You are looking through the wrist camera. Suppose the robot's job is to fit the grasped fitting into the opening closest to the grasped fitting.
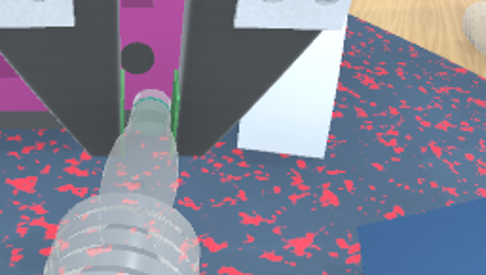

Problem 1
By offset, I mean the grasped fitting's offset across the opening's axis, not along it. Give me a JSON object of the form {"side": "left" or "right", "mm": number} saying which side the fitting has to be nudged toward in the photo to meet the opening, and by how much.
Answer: {"side": "left", "mm": 3}
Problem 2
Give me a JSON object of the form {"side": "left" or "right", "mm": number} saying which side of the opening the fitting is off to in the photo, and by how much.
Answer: {"side": "right", "mm": 3}
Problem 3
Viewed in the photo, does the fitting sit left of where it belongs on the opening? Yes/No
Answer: No
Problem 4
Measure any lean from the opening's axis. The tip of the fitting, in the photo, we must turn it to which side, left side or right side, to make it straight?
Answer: left
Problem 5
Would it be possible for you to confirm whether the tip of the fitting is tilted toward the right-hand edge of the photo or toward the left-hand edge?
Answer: It is tilted toward the right-hand edge.
